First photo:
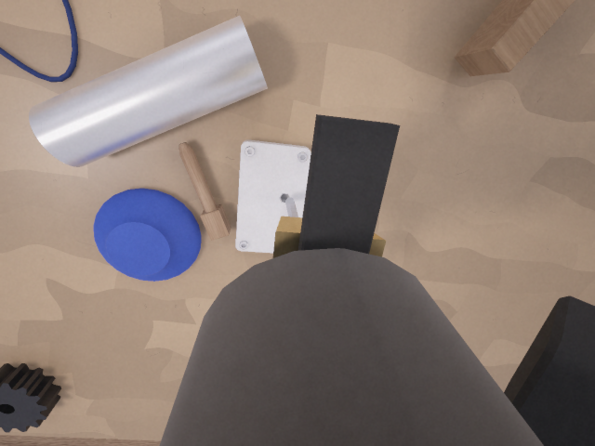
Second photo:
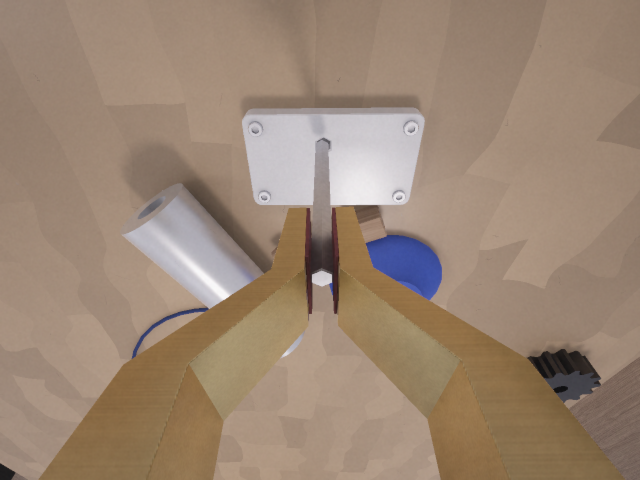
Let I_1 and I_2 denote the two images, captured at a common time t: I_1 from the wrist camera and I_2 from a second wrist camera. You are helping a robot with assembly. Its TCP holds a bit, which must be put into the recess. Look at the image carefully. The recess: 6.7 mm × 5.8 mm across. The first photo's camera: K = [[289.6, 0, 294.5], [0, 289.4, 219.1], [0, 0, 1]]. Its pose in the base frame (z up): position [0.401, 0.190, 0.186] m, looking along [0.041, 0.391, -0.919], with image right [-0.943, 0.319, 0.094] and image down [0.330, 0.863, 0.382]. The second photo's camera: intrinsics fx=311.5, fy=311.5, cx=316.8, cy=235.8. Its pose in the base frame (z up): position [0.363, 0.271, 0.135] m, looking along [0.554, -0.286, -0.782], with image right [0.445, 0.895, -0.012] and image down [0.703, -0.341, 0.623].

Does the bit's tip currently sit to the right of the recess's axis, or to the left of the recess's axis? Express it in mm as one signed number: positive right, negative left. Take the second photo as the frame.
-0.7
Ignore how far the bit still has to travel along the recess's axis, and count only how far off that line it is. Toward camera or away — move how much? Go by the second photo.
2.4 mm away from the camera.
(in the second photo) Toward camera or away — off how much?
2.4 mm toward the camera.
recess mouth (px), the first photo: [285, 198]
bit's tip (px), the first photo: [289, 201]
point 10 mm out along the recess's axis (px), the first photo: [286, 203]
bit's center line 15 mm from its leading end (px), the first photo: [291, 209]
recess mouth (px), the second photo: [323, 145]
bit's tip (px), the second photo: [321, 146]
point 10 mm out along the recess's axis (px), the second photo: [323, 155]
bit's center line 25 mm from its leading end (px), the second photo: [321, 175]
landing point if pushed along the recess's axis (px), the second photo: [321, 140]
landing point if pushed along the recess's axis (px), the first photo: [289, 197]
